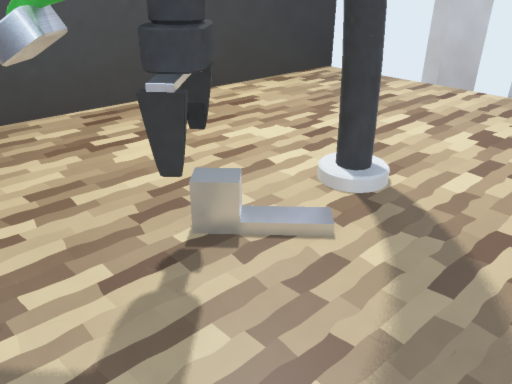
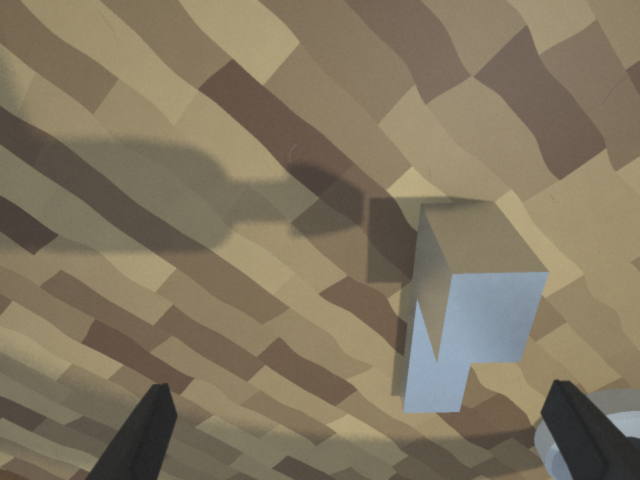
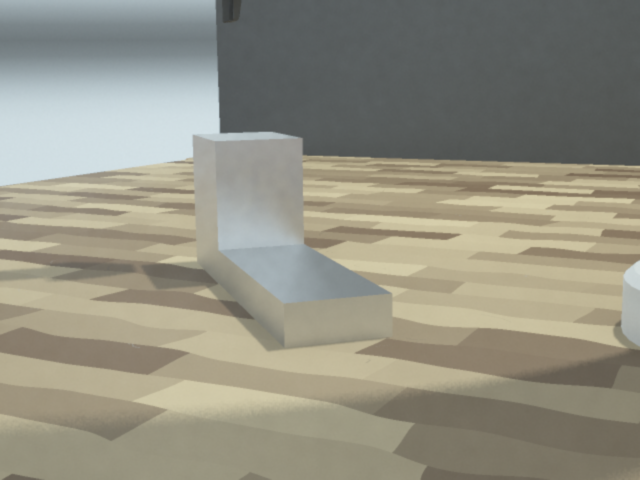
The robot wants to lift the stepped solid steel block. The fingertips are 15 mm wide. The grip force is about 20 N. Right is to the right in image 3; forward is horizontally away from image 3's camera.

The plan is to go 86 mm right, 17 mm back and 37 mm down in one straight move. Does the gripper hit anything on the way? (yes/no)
no
